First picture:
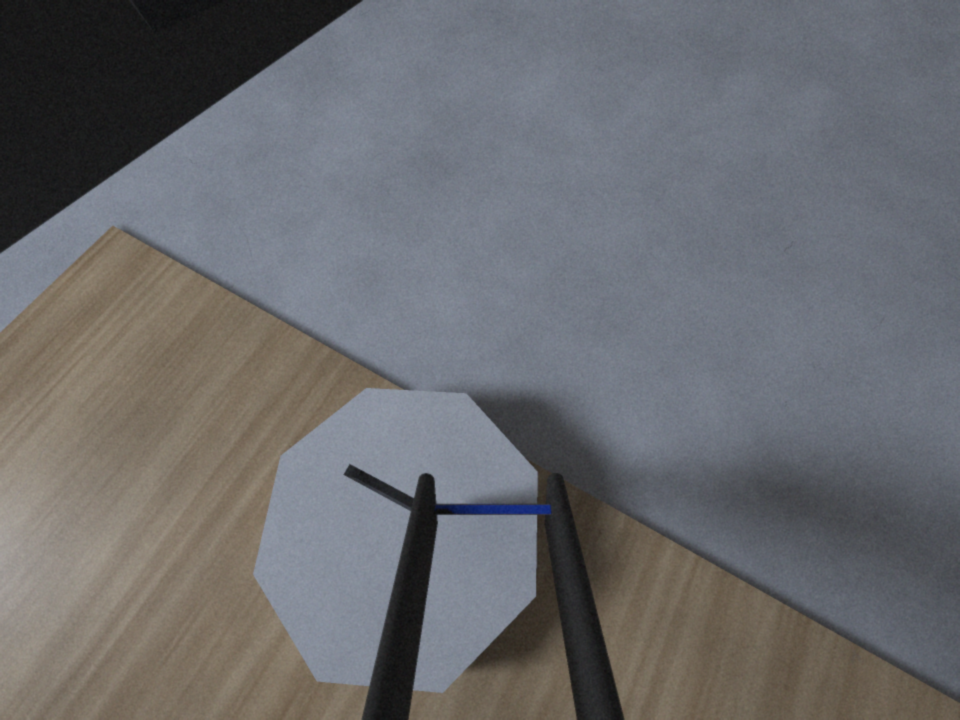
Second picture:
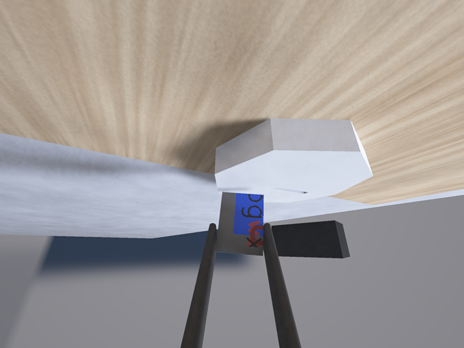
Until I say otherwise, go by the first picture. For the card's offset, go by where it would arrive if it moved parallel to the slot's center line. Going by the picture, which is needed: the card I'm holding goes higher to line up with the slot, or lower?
higher

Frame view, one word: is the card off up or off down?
down

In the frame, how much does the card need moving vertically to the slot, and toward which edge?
5.1 mm, toward the top edge

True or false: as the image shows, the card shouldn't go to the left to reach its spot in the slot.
False

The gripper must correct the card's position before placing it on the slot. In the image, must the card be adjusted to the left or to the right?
To the left

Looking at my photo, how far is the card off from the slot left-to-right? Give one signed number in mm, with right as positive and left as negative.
+29.4 mm

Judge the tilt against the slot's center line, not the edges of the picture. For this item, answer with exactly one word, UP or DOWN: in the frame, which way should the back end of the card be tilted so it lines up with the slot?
UP

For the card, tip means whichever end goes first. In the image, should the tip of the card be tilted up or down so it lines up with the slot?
down

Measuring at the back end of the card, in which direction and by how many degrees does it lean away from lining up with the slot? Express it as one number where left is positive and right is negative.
-5°

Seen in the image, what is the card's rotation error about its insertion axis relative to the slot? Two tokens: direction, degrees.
anticlockwise 26

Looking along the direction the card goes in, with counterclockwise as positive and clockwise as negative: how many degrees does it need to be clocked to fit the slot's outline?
-26°

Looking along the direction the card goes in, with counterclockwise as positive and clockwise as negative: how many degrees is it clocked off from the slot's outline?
26°
